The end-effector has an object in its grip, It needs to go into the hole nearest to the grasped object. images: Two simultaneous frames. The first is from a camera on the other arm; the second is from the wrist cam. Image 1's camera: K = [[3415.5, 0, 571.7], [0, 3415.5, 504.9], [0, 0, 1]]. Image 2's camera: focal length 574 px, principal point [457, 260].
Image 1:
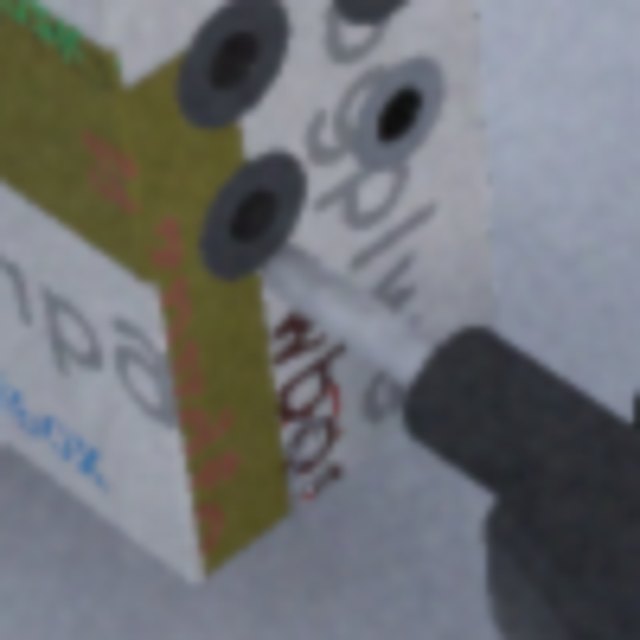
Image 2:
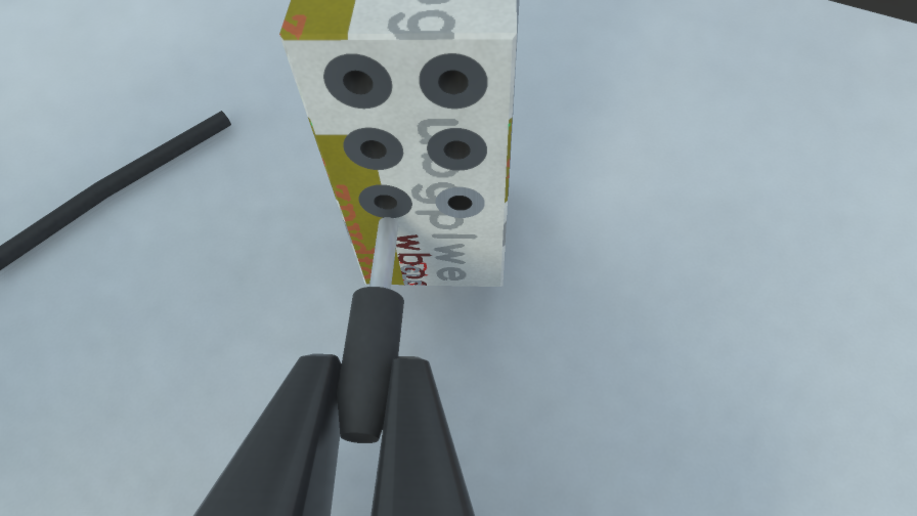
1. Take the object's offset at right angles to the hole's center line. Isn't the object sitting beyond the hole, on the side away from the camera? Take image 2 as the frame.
Yes
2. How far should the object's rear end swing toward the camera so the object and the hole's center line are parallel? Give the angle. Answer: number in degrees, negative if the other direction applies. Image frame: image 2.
0
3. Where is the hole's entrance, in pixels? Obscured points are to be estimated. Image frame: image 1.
[253, 215]
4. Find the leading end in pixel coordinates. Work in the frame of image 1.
[277, 264]
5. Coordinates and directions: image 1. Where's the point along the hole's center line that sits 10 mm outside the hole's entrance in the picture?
[349, 280]
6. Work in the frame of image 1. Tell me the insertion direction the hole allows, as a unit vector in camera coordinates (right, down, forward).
[-0.72, -0.50, 0.47]
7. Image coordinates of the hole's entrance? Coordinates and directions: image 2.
[385, 202]
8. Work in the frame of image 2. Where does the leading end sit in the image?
[389, 221]
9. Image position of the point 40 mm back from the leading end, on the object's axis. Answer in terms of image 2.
[362, 417]
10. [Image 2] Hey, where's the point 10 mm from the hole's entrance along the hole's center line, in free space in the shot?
[379, 243]
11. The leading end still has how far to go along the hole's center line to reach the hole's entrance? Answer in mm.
2 mm
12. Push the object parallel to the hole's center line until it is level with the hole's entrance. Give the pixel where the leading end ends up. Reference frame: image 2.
[389, 214]
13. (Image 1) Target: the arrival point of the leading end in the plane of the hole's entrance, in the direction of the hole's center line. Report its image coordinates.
[262, 254]
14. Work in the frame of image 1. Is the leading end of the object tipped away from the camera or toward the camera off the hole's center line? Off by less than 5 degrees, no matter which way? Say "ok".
ok
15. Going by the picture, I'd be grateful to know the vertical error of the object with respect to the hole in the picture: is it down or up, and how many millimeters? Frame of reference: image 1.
Down, 2 mm
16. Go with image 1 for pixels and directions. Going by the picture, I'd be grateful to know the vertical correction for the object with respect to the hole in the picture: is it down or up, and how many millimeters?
Up, 2 mm
